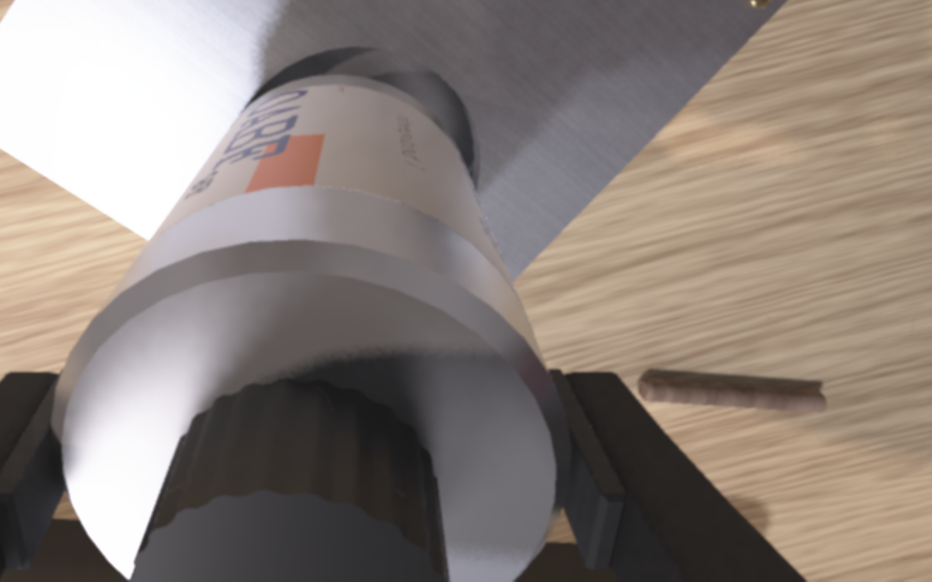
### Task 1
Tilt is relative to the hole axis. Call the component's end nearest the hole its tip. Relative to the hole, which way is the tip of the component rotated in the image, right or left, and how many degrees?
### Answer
Right, 7.7 degrees
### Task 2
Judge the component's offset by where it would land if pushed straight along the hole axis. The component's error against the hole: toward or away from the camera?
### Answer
Away
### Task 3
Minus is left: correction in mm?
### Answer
4.6 mm
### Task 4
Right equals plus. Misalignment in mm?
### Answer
-4.6 mm
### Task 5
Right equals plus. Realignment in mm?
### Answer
4.6 mm
